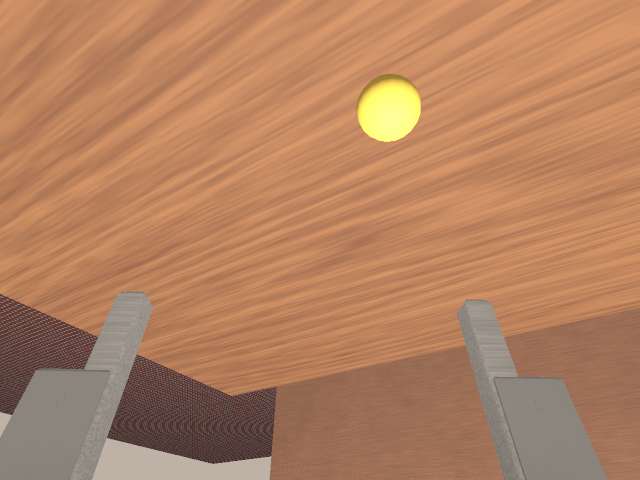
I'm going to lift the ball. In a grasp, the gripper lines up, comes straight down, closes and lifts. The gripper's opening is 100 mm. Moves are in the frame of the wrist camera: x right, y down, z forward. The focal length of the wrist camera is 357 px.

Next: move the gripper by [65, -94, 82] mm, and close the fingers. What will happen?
It's held firmly, and lifts cleanly.

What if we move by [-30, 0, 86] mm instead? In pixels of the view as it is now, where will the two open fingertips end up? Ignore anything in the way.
[170, 272] and [347, 276]

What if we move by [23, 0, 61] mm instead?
[257, 276] and [458, 281]
